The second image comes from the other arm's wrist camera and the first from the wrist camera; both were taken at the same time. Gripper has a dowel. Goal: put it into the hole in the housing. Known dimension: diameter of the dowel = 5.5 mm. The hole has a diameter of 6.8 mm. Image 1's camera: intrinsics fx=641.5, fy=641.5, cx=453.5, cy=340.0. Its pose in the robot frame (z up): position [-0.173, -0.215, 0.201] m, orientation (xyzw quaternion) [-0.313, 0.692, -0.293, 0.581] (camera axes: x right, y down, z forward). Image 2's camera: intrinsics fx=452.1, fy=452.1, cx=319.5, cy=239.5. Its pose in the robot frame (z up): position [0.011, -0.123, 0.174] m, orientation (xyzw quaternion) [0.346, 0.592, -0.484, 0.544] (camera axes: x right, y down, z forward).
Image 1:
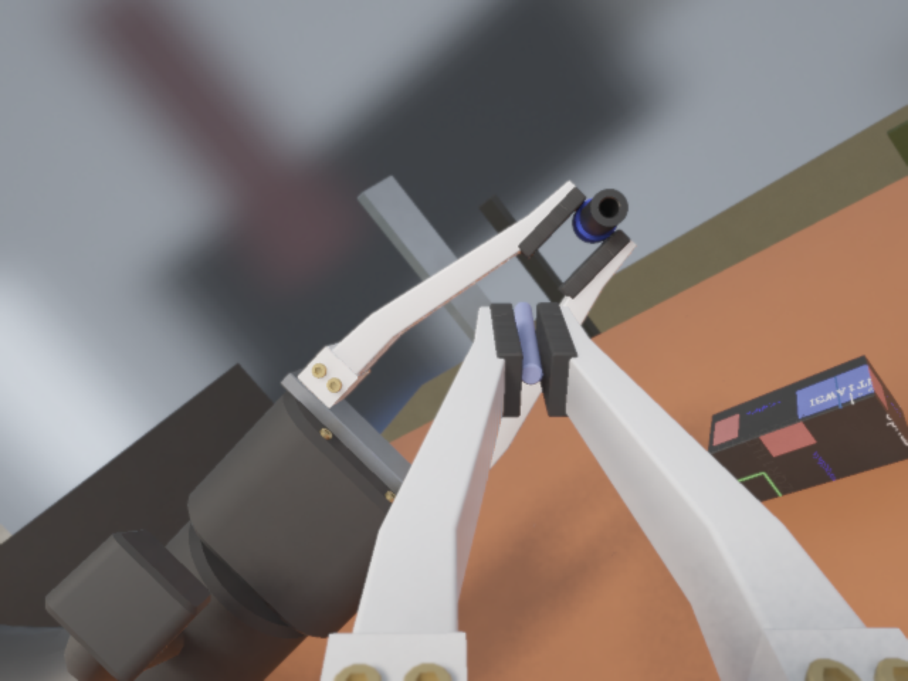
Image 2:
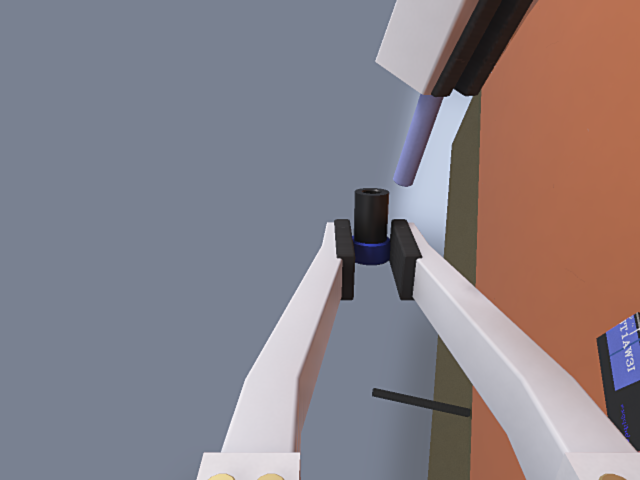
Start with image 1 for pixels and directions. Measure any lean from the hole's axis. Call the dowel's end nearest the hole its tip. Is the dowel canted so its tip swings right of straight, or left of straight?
Right
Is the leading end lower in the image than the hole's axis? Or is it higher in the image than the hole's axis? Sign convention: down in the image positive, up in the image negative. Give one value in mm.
36
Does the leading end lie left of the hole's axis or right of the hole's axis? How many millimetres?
31 mm left
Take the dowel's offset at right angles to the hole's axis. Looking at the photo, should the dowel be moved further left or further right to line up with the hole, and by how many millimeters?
Further right, 31 mm
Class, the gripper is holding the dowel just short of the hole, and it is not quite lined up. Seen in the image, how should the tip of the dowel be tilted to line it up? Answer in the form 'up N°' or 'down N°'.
down 20°
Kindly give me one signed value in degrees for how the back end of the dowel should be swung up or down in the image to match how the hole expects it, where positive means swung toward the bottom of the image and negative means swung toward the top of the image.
-20°
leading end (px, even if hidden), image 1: [523, 309]
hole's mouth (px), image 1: [609, 207]
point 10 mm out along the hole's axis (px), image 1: [616, 200]
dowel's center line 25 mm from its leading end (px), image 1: [526, 334]
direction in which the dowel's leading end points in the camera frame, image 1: [0.07, -0.33, 0.94]
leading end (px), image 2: [402, 182]
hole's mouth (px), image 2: [371, 191]
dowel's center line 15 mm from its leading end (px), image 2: [419, 131]
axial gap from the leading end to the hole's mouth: 13 mm
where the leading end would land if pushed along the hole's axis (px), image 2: [399, 229]
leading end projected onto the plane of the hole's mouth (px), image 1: [518, 312]
